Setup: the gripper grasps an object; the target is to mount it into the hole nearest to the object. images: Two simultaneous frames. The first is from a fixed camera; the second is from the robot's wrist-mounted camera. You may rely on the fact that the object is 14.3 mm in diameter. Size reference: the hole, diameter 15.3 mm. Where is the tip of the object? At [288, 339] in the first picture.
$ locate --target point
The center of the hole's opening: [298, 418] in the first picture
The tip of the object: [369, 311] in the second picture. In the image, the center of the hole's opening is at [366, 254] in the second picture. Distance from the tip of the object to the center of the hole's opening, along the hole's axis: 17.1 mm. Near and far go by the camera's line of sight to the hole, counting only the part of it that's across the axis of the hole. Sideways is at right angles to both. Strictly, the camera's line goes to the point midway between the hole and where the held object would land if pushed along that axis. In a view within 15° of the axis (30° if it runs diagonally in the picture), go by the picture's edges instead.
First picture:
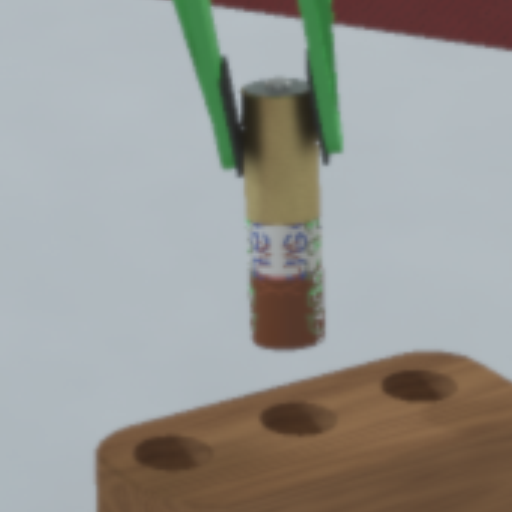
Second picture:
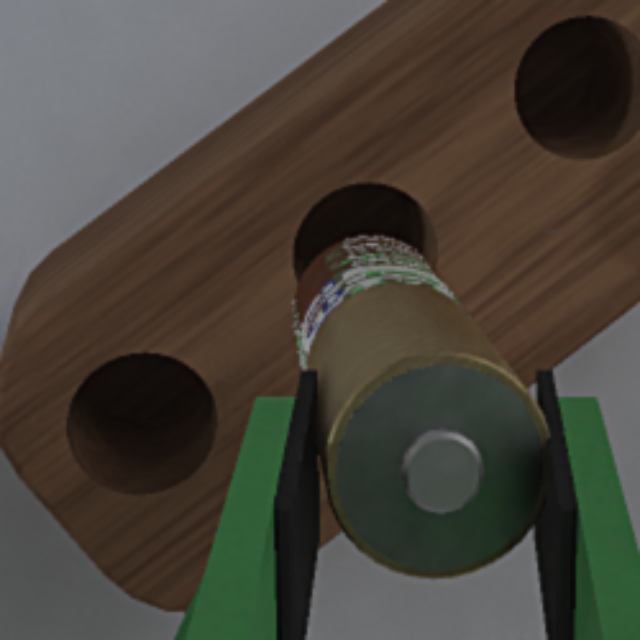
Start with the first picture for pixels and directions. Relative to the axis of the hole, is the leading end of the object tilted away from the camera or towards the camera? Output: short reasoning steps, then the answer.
If it were straight, the object would be seen about 66° from end-on
It's seen about 71° from end-on
Its tail end leans 71 - 66 = 5° away from the camera, so its leading end points towards the camera
Final answer: towards

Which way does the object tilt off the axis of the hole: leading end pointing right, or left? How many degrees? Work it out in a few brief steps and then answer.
Leading end at [288, 339]
50 mm back along its center line: [278, 86]
If it were straight, that would be at [292, 94]
The difference has a component of 14.5 px left
At about 5.37 px/mm, that's 14.5 / 5.37 = 2.7 mm
Its tail end leans asin(2.7 / 50) = 3° that way, so its leading end points right
Final answer: right, 3°

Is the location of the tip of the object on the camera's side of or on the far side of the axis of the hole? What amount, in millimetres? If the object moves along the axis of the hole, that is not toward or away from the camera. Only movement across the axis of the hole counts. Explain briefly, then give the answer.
The first picture: leading end at [288, 339], hole at [298, 418]
The second picture: leading end at [369, 311], hole at [366, 254]
Let g be the gap along the axis, d the offset away from the first picture's camera, and s the offset to the right in the first picture
s ≈ -2.2 mm
In the first picture it looks 15.1 mm out along the axis: 0.9 g + 0.43 d = 15.1
In the second picture it looks 4.7 mm out along the axis: 0.28 g - 0.85 d + 0.44 s = 4.7
Solving: g = 17.2 mm, d = -1.0 mm
Final answer: camera's side, 1.0 mm
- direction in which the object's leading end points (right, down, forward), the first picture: [0.05, 0.94, 0.32]
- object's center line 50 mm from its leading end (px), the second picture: [440, 467]
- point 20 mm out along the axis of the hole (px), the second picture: [397, 308]
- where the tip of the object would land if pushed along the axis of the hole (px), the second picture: [345, 264]
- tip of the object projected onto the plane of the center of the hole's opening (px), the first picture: [287, 420]

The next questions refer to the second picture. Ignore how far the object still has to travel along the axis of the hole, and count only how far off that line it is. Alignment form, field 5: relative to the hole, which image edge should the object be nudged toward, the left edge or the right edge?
Right edge

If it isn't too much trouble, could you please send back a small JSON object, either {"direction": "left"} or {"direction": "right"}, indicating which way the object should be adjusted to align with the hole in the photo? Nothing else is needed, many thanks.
{"direction": "right"}
